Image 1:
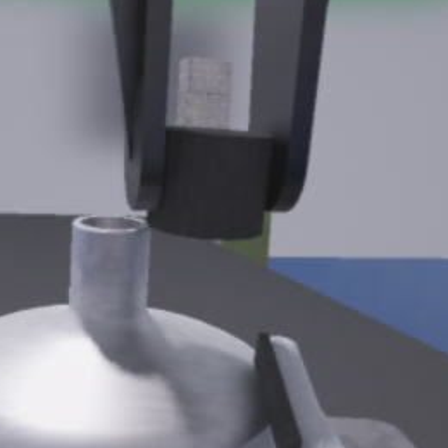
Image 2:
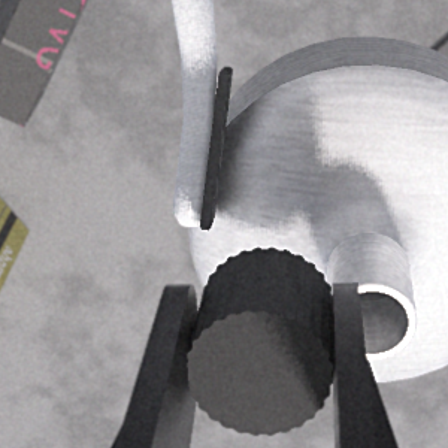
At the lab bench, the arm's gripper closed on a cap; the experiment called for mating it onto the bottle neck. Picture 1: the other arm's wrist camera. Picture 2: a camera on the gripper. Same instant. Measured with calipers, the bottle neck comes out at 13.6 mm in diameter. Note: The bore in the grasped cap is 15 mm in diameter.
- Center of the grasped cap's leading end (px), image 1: (203, 226)
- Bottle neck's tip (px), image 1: (112, 222)
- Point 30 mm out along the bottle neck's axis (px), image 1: (120, 45)
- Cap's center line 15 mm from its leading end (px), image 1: (211, 140)
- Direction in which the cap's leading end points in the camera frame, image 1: [-0.07, 0.98, 0.18]
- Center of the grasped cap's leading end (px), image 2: (268, 306)
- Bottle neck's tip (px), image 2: (372, 323)
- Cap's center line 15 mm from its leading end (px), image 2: (260, 367)
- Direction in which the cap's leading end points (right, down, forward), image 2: [0.04, -0.33, 0.94]
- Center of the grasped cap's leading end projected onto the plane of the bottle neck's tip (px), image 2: (268, 304)
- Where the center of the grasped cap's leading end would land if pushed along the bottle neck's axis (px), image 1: (203, 228)
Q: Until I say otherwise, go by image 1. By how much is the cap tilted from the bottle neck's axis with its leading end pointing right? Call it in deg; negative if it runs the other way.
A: -1
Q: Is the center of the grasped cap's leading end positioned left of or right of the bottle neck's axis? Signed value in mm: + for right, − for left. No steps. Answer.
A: 15.9
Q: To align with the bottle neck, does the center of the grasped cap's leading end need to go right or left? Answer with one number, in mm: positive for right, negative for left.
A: -15.9
